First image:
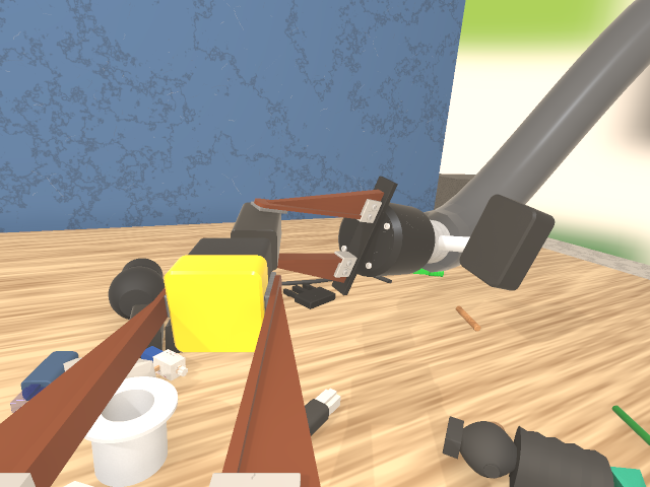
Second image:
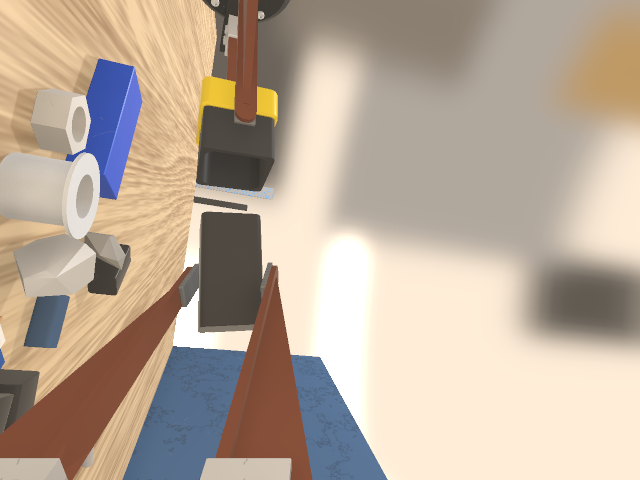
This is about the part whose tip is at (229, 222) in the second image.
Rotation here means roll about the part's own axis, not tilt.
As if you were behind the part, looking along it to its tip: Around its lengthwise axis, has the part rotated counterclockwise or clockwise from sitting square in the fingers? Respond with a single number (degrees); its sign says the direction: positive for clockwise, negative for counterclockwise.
20

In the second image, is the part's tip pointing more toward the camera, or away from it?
away
